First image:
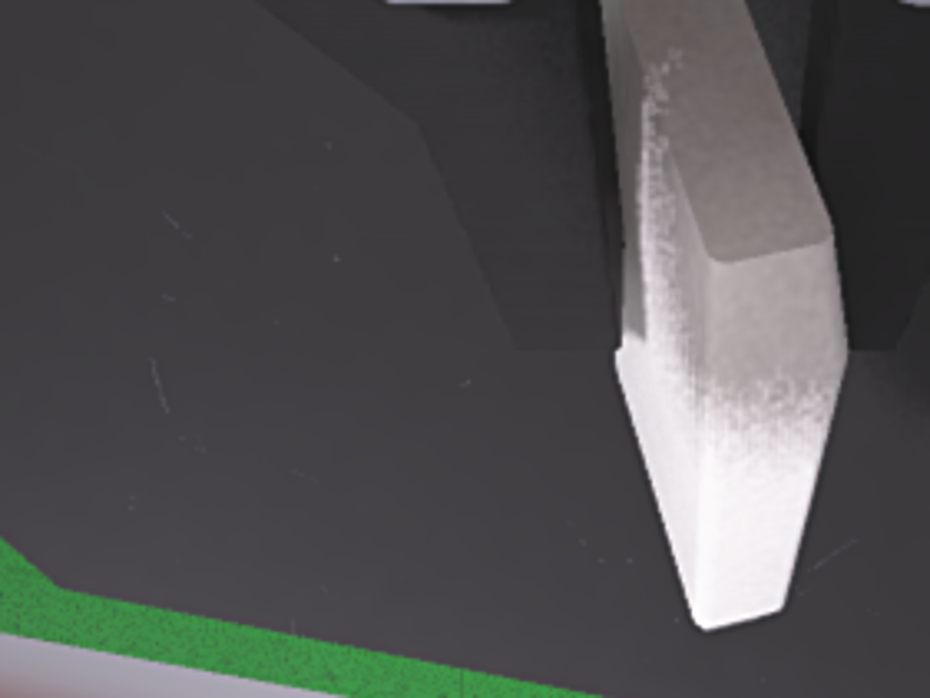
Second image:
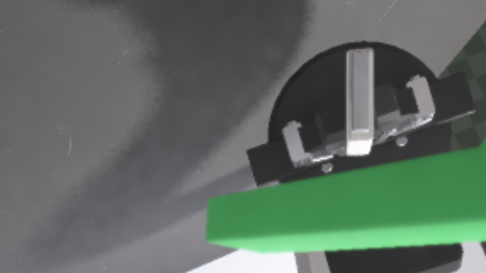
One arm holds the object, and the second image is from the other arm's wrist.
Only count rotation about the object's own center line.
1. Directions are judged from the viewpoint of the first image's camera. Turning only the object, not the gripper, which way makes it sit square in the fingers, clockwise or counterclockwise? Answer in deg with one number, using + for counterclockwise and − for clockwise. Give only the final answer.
-16

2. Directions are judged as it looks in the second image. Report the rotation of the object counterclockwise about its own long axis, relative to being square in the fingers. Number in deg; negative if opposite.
-16

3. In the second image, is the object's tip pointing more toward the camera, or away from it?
Toward

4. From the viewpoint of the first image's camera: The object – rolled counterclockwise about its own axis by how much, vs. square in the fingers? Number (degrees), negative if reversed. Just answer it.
16

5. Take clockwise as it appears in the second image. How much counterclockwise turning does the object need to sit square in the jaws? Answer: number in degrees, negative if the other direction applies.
16
